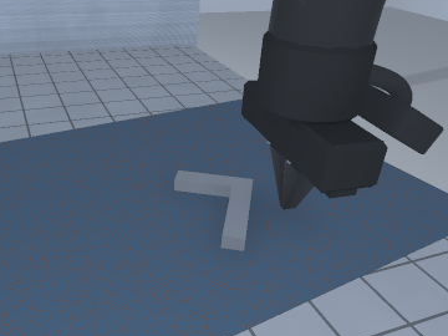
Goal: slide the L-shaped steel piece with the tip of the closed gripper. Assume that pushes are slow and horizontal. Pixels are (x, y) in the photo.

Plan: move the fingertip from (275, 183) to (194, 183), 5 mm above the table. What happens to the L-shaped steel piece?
It slides, and turns counterclockwise by about 45° (seen from above).
